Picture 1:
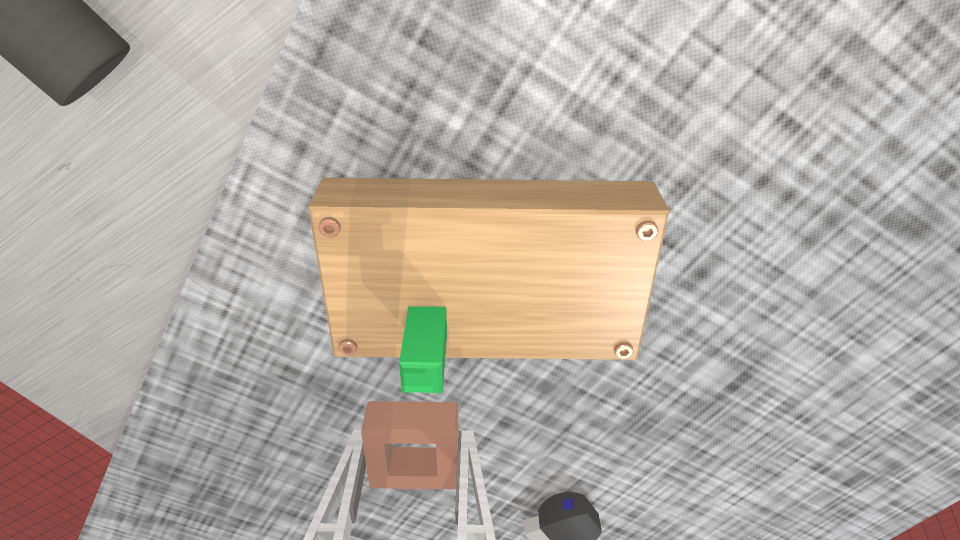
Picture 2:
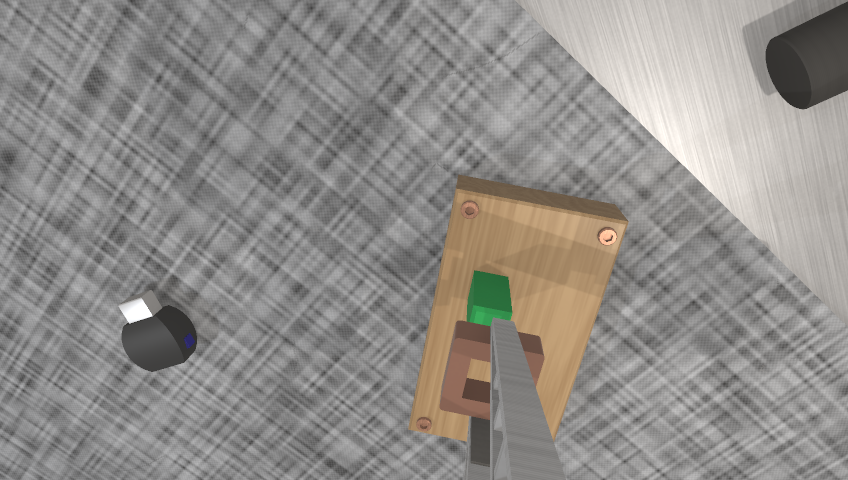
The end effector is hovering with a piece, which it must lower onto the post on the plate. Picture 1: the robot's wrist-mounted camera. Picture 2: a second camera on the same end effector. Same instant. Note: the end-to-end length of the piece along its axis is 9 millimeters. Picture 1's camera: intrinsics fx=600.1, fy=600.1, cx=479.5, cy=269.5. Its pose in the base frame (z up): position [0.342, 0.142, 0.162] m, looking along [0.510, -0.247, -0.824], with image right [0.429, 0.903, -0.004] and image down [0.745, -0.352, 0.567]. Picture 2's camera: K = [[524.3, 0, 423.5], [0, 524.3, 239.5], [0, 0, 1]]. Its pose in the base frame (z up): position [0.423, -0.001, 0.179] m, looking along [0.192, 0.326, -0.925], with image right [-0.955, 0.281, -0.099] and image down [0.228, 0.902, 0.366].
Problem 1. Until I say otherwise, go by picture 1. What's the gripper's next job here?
It's lined up and straight, so guide it straight on.

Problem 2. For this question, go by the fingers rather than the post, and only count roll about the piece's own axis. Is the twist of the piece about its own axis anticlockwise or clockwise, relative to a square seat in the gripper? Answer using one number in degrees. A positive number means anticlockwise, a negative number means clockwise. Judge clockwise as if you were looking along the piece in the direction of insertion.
0

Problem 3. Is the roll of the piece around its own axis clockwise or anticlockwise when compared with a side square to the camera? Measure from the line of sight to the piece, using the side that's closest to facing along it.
Anticlockwise
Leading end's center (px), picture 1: [414, 431]
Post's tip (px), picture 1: [420, 380]
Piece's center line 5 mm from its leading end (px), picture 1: [413, 447]
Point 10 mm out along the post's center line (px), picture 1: [417, 408]
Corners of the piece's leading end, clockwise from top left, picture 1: [366, 400], [458, 401], [459, 460], [374, 459]
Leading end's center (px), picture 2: [489, 362]
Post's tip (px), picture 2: [488, 327]
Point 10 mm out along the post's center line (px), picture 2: [489, 347]
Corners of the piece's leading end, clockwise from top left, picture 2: [456, 318], [541, 335], [521, 404], [441, 388]
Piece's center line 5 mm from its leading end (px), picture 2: [490, 374]
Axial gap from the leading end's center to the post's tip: 17.4 mm
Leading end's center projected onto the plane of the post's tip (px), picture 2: [488, 327]
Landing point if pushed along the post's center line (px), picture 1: [420, 380]
